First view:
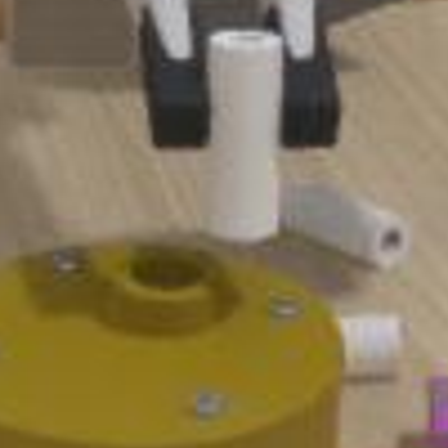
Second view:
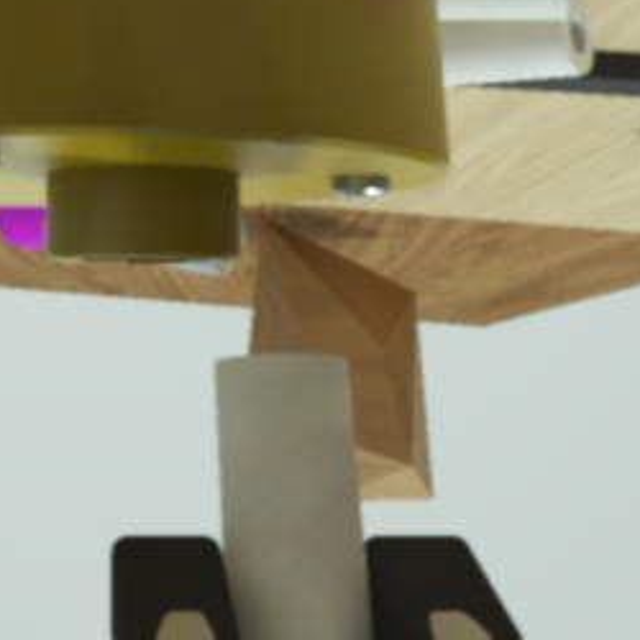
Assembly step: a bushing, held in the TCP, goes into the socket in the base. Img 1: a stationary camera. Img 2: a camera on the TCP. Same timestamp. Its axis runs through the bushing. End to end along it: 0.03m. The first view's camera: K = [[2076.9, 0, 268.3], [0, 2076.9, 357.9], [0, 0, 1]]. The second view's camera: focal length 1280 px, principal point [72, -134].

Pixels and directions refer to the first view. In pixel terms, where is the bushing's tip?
[241, 229]

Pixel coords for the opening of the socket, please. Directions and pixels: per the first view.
[166, 273]

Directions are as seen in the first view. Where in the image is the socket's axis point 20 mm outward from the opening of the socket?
[168, 156]

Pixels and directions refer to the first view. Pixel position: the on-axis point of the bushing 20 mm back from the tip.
[244, 103]

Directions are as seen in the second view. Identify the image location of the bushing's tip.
[279, 361]

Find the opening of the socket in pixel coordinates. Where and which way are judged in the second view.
[143, 260]

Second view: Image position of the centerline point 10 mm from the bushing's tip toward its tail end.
[289, 493]

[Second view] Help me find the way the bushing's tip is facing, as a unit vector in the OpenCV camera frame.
[0.00, -0.89, 0.46]

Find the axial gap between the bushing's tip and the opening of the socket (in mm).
8.0

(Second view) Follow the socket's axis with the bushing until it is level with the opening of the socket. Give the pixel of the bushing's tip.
[275, 262]

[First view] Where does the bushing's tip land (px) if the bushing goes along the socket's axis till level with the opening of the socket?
[239, 274]

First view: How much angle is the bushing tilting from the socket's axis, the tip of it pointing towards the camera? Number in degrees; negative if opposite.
8.5

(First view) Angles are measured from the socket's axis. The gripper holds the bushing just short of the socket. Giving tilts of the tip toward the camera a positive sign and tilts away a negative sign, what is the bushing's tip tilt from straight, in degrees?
+8.5°

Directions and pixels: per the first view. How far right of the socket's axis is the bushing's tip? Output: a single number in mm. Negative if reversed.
11.5

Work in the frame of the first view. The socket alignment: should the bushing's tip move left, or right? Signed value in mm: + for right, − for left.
-11.5

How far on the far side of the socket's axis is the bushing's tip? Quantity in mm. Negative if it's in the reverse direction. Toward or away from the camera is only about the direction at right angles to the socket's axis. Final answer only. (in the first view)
0.5

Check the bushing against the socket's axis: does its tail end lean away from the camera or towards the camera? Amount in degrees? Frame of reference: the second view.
8.4° towards

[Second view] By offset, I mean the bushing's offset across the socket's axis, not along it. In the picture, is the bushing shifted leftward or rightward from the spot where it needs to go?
It's shifted rightward.
